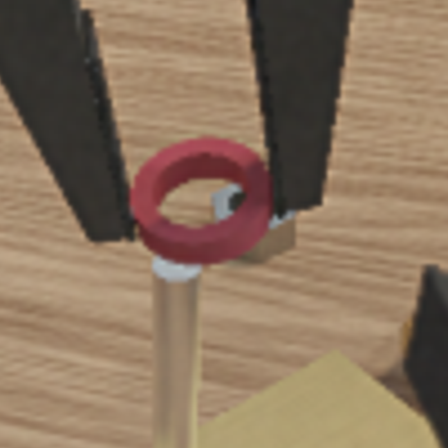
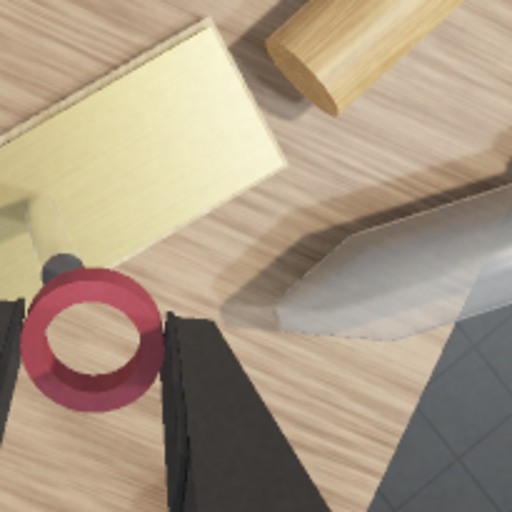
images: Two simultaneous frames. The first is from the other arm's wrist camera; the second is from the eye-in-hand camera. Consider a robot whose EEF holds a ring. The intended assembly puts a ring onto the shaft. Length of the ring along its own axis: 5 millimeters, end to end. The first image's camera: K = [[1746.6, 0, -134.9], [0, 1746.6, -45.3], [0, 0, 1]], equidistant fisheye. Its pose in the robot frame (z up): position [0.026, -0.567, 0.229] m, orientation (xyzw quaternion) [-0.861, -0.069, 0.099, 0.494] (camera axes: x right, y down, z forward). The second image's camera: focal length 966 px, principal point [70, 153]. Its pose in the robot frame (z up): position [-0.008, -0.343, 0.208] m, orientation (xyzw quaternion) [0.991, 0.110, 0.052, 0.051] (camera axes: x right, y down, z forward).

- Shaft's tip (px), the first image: [176, 265]
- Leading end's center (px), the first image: [204, 213]
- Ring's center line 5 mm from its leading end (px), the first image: [200, 189]
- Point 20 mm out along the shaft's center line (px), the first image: [177, 154]
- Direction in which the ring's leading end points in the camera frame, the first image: [0.25, 0.76, 0.60]
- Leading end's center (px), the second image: [93, 331]
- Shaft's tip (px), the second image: [63, 275]
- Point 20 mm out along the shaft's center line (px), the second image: [76, 311]
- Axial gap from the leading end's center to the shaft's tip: 13 mm
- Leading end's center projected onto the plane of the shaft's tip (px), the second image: [83, 306]
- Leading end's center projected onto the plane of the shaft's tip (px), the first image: [203, 284]

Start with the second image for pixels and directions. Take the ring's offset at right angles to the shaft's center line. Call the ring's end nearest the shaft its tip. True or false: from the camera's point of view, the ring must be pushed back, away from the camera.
False

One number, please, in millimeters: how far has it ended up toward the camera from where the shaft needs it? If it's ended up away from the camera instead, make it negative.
-6 mm

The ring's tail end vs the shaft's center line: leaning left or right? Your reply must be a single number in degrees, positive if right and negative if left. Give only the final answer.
-11.0
